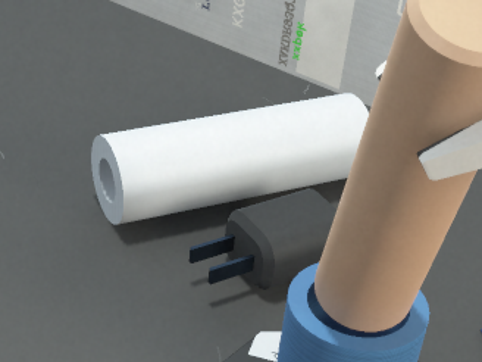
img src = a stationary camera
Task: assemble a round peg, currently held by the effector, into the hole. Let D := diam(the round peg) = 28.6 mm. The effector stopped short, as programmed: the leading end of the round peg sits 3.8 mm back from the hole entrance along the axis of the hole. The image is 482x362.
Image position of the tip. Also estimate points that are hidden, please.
[362, 292]
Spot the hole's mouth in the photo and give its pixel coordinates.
[358, 302]
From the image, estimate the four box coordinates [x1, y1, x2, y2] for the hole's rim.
[307, 270, 410, 337]
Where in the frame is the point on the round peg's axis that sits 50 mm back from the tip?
[406, 182]
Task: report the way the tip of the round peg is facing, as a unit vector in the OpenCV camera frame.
[-0.12, 0.50, 0.86]
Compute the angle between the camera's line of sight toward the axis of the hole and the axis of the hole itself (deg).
51°
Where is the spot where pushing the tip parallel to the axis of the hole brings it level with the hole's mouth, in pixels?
[359, 302]
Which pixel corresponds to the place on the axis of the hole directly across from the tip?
[360, 292]
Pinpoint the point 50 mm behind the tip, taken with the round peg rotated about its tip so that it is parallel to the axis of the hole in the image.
[395, 142]
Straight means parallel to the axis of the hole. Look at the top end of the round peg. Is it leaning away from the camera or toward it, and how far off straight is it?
Toward the camera, 16 degrees
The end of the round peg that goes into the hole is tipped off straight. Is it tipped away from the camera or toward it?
away
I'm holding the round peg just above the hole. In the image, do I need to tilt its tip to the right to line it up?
Yes
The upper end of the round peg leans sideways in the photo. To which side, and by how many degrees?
Right, 6°
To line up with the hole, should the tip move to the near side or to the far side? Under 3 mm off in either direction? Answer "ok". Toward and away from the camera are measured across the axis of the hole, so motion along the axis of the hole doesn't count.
ok
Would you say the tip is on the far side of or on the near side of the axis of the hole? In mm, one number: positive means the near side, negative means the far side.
0
